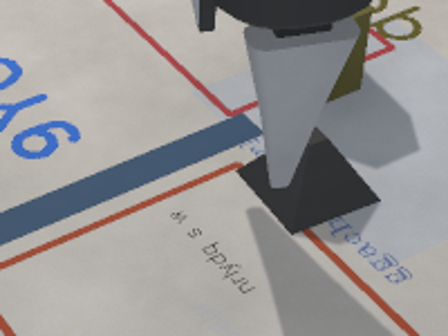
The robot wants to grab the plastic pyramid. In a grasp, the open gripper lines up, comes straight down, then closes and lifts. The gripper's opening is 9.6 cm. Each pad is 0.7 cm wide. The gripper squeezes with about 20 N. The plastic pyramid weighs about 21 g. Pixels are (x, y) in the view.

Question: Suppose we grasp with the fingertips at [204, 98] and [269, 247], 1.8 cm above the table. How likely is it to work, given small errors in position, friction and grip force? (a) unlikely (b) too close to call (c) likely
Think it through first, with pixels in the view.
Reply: Way in: clear.
Between the pads: nothing. They close 1.8 cm to the side of it.
Answer: a
